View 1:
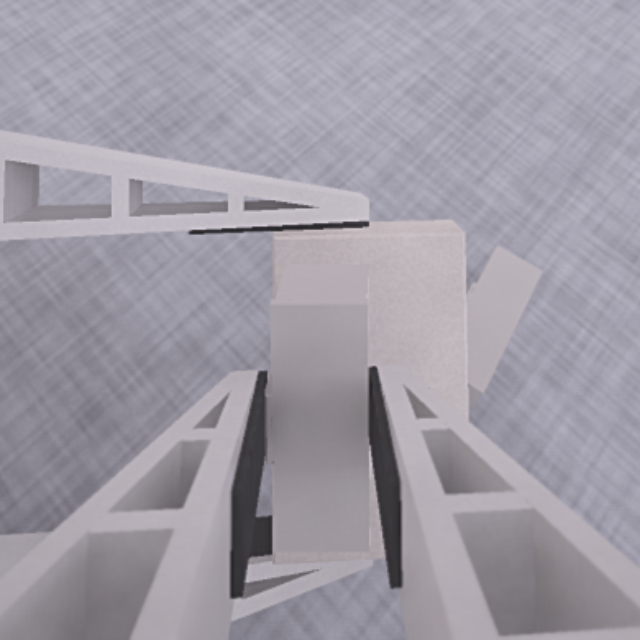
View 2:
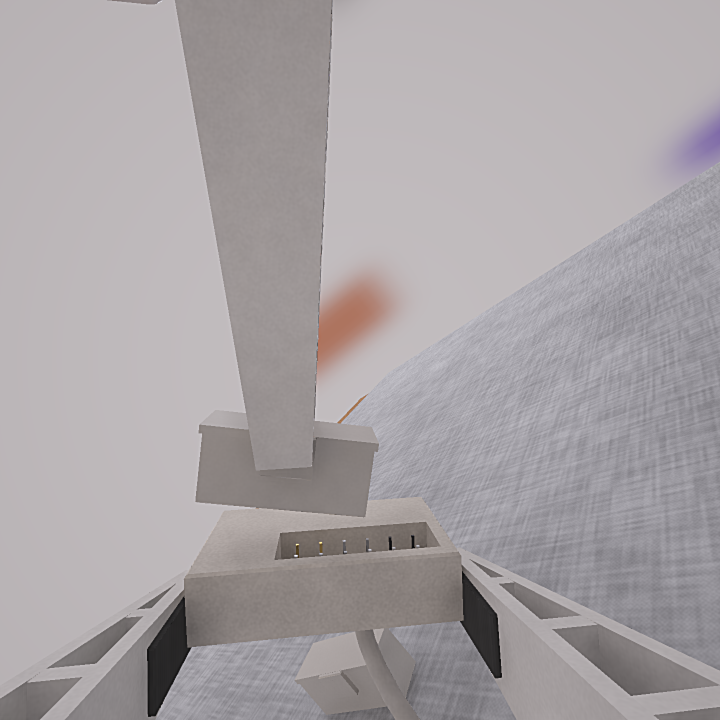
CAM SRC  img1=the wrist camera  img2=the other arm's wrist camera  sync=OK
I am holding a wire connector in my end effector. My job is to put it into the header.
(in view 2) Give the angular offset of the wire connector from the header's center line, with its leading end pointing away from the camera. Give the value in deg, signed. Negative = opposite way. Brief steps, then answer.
If it were straight, the wire connector would be seen about 71° from end-on
It's seen about 66° from end-on
Its rear end leans 71 - 66 = 5° nearer to the camera, so its leading end points further from the camera
=> +5
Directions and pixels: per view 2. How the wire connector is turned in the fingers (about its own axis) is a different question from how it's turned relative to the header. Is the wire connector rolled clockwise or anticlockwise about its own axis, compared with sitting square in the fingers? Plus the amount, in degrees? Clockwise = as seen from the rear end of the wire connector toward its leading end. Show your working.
Across its leading end, its midline runs from (203, 490) to (362, 504)
Square in the fingers, that would run from (203, 489) to (362, 504)
So it's rolled about 0°
=> 0 degrees
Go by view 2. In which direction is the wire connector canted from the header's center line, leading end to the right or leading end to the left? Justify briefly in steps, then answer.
Leading end at (284, 497)
10 mm back along its center line: (289, 458)
If it were straight, that would be at (282, 457)
The difference has a component of 6.8 px to the right
At about 4.13 px/mm, that's 6.8 / 4.13 = 1.6 mm
Its rear end leans asin(1.6 / 10) = 9° that way, so its leading end points to the left
=> Left
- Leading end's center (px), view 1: (329, 368)
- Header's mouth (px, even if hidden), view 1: (330, 437)
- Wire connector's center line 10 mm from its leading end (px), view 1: (324, 400)
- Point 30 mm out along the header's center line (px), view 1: (331, 527)
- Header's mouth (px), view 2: (356, 539)
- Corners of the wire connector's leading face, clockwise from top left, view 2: (211, 478), (359, 492), (365, 518), (195, 502)
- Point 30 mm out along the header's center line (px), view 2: (351, 420)
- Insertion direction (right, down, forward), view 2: [0.04, 1.00, 0.03]
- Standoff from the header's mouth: 12.0 mm
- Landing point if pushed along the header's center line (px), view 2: (286, 545)
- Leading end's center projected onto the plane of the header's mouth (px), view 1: (329, 346)
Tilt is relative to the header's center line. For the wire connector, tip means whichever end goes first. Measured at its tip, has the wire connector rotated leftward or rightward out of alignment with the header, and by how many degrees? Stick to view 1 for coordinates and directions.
Rightward, 4°
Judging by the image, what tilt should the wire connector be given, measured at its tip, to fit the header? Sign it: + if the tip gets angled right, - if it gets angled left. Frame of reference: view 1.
-4°
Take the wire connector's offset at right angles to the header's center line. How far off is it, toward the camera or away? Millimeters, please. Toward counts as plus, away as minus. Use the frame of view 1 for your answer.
+17.4 mm
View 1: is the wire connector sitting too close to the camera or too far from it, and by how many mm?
too close to the camera, 17.4 mm
